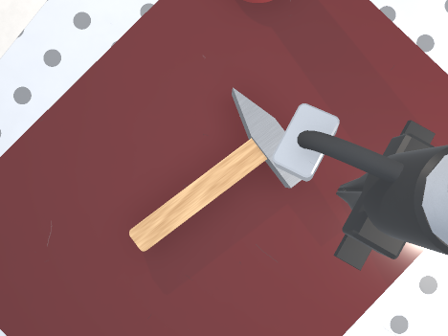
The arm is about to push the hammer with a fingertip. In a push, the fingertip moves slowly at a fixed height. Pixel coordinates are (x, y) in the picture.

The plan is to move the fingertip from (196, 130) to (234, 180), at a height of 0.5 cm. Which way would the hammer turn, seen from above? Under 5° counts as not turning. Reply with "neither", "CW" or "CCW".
CCW
